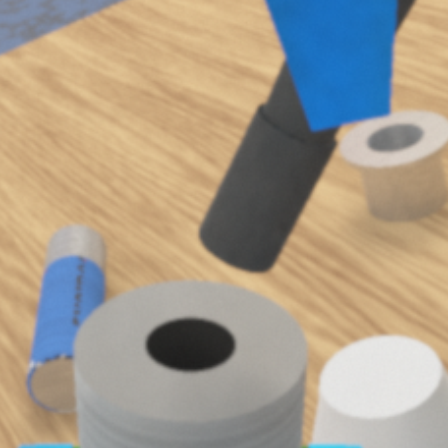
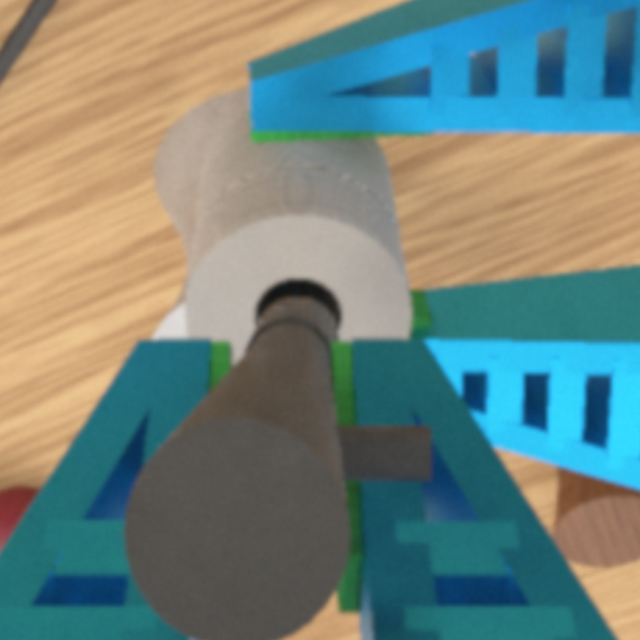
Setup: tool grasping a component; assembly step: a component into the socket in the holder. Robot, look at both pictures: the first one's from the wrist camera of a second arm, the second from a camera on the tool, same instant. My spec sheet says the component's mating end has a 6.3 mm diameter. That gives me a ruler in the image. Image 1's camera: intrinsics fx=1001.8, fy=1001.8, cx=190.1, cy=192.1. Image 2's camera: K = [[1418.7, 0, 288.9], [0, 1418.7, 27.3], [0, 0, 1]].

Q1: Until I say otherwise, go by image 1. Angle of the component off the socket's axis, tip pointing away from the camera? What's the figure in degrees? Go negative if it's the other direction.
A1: -3.9

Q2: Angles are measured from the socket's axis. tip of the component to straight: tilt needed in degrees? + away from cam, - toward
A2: +3.9°

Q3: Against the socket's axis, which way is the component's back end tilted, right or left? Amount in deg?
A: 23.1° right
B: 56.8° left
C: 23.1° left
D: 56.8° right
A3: A

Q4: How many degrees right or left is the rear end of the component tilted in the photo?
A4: 23.1° right.

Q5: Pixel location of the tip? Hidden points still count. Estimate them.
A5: (235, 249)

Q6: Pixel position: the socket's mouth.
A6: (190, 343)

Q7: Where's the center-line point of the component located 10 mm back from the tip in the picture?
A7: (293, 134)

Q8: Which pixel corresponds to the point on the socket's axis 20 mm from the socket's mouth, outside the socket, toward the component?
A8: (190, 108)

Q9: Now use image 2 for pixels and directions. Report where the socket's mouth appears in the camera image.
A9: (298, 316)

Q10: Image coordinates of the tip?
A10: (297, 338)

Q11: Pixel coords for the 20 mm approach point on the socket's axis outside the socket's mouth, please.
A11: (301, 473)

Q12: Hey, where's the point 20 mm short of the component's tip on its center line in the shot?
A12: (280, 392)

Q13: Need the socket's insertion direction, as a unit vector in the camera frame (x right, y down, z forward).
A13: [0.00, -0.34, 0.94]

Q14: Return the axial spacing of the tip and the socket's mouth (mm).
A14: 9

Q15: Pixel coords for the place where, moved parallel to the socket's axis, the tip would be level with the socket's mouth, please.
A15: (296, 280)

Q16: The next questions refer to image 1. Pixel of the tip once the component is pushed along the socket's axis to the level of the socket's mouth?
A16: (232, 343)
